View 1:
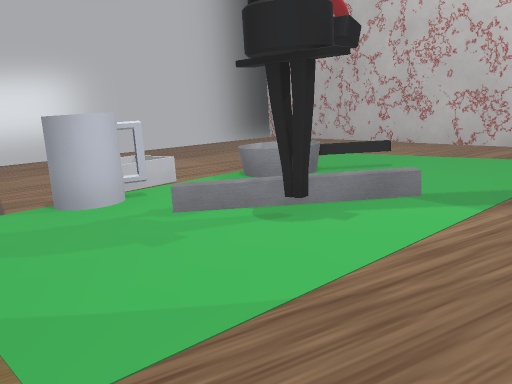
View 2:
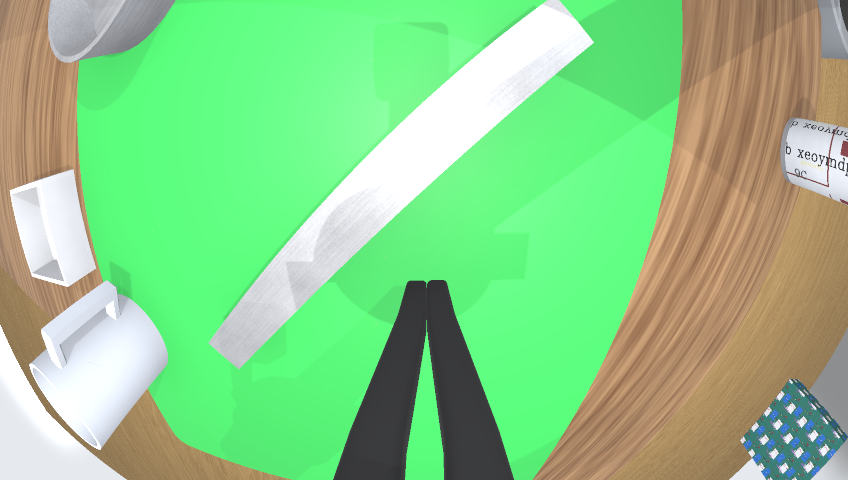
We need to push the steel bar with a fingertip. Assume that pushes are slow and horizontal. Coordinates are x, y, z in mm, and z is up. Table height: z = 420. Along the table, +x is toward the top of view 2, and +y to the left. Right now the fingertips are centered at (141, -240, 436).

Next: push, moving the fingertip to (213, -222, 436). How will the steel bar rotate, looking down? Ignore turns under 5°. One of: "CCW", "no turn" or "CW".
CCW

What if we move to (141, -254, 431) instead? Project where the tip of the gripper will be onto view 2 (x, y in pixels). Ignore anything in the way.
(456, 287)
